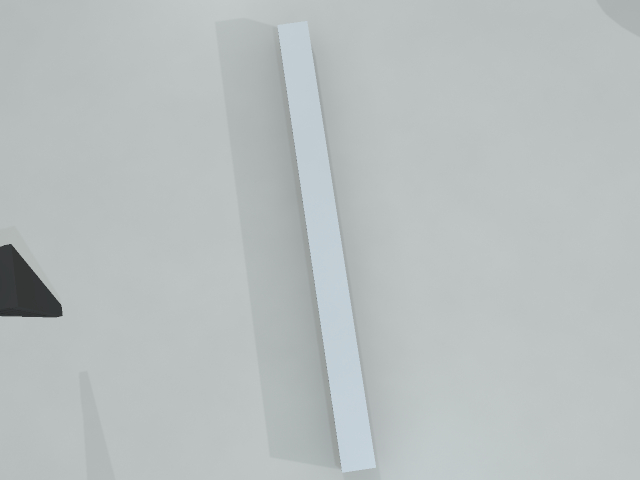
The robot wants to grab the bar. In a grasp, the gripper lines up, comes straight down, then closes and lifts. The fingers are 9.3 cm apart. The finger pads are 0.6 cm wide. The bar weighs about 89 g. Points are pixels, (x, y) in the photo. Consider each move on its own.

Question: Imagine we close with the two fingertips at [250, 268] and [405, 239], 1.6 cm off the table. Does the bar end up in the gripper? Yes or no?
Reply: Yes

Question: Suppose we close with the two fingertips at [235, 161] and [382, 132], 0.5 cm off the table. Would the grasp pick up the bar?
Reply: Yes.
